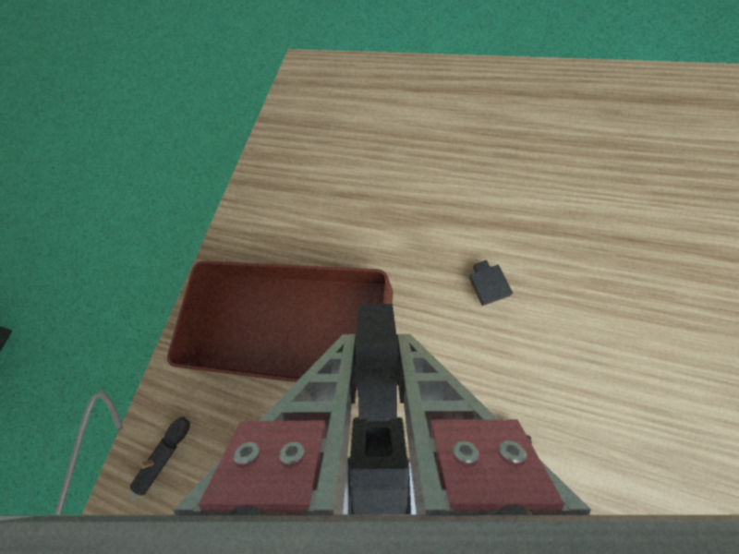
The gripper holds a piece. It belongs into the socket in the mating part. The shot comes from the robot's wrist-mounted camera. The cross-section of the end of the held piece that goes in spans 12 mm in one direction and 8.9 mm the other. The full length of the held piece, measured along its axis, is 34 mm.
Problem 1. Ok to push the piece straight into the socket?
Yes. It's lined up and straight, so push it straight in.

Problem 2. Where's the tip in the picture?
[377, 408]

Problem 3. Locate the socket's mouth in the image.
[378, 440]

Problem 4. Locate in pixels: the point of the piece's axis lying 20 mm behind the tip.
[376, 359]

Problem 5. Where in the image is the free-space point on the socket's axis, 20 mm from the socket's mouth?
[377, 396]

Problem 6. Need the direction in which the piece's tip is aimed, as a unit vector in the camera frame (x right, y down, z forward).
[0.02, 0.94, 0.35]

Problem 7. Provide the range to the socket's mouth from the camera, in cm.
12.7 cm

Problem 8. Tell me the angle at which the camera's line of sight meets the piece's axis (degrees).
46

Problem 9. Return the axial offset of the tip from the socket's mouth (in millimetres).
15

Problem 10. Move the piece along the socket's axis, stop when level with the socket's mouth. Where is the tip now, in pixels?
[378, 440]
